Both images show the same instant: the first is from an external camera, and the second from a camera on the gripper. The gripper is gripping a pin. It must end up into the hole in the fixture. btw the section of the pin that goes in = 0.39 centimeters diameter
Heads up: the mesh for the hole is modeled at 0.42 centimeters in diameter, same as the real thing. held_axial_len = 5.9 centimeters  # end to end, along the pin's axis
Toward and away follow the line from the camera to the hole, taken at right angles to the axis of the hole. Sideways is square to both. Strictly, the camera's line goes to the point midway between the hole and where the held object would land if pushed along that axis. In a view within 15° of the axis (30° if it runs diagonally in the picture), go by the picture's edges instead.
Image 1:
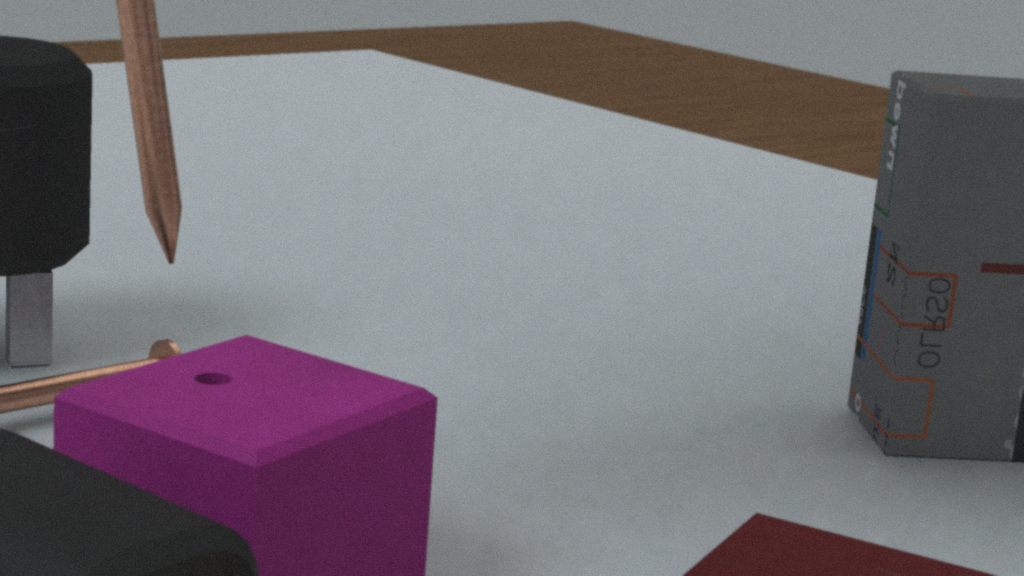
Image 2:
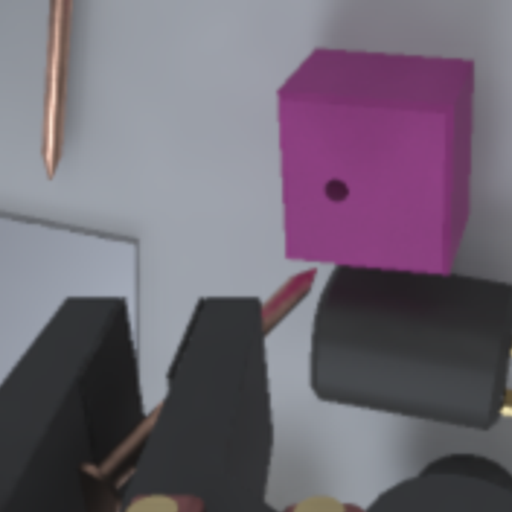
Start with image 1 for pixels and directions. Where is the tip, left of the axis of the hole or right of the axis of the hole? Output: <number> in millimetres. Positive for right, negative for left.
-4.8
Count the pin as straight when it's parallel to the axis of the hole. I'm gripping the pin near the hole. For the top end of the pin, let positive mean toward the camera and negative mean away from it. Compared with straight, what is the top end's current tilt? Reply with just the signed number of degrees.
-7.1
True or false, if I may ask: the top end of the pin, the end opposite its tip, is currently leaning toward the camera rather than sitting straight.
False
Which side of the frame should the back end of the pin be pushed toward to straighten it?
Right
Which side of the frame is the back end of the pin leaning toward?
Left
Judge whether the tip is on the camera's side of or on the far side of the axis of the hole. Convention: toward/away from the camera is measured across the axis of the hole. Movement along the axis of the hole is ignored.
Camera's side
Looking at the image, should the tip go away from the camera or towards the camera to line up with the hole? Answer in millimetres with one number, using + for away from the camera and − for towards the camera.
5.4
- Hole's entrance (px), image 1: (213, 378)
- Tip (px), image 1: (171, 263)
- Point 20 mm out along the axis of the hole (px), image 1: (219, 203)
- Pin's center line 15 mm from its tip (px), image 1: (152, 122)
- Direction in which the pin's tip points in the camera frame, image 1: [0.10, 0.98, 0.17]
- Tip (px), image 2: (316, 269)
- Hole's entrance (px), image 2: (336, 190)
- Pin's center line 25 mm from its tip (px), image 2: (236, 348)
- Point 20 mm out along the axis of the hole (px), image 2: (304, 242)
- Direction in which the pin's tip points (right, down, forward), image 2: [0.33, -0.47, 0.82]
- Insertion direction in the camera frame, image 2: [0.13, -0.48, 0.87]
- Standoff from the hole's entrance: 14.6 mm
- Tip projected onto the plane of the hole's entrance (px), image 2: (338, 230)
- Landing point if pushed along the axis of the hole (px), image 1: (167, 393)
